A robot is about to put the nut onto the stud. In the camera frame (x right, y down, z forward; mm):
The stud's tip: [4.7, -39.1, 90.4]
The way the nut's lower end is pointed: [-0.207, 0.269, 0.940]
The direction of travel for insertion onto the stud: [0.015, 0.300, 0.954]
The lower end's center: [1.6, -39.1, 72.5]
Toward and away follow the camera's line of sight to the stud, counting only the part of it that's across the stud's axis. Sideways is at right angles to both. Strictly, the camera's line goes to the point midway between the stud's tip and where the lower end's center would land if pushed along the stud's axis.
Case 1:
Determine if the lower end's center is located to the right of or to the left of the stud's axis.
left

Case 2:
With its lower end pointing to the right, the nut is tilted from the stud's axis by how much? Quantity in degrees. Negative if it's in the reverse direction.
-12.8

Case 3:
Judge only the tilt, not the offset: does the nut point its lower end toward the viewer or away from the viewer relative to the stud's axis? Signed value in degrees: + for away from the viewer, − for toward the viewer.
1.0

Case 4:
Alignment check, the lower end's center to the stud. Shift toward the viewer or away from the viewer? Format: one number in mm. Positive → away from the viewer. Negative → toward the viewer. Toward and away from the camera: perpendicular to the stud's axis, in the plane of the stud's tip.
5
